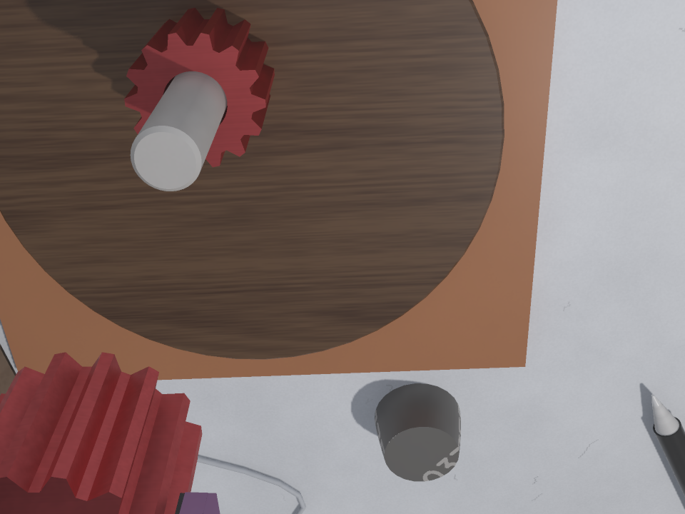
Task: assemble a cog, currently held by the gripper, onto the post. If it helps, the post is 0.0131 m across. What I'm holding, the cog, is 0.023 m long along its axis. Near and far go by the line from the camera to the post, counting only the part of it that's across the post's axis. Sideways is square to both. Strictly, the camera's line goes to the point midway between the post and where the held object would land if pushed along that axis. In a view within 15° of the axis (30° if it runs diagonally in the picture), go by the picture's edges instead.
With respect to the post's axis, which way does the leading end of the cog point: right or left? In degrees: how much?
1 degree left
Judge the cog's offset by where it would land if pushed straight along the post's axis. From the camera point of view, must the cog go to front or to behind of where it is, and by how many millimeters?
To front, 25.7 mm
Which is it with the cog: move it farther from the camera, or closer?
Move it closer to the camera, 25.7 mm.
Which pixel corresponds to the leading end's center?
(101, 430)
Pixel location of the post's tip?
(165, 161)
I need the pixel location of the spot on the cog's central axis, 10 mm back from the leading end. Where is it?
(82, 480)
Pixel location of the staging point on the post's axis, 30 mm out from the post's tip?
(123, 240)
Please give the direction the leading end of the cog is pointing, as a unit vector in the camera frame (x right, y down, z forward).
[-0.01, -0.52, 0.85]
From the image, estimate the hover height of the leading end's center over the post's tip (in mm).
42.1
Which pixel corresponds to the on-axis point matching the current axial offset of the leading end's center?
(101, 284)
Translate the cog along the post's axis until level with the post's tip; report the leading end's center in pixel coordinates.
(159, 283)
